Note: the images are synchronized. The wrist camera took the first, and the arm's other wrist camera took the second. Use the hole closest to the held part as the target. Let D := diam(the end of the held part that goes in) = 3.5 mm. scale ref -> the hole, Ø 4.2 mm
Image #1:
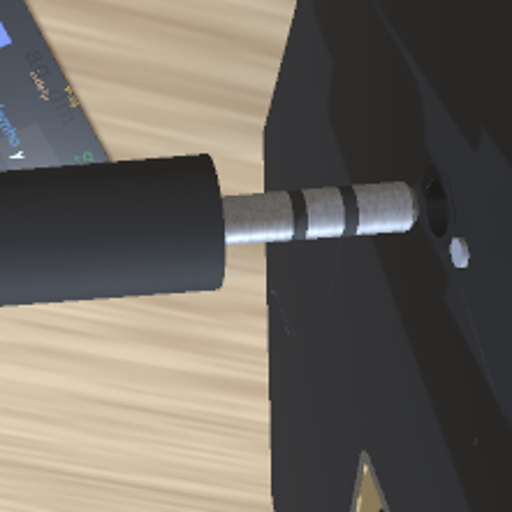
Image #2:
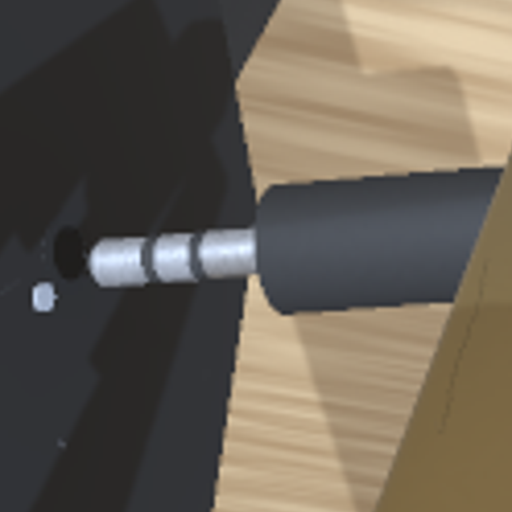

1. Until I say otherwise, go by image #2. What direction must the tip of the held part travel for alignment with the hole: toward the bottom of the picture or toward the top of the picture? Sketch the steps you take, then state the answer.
Tip at [98, 263], hole at [69, 253]
Gap along the axis ≈ 2.1 mm
Pushed straight in, it lands at [71, 266]
Its miss has a component of 13.0 px toward the bottom of the picture
Scale that way ≈ 13.28 px/mm
Offset = 13.0 / 13.28 = 1.0 mm
=> up
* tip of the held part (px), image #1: [411, 205]
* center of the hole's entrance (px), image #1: [437, 208]
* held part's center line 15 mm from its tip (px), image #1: [198, 222]
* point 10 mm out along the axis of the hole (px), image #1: [295, 219]
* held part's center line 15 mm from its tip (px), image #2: [294, 248]
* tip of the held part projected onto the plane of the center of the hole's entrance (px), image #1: [441, 203]
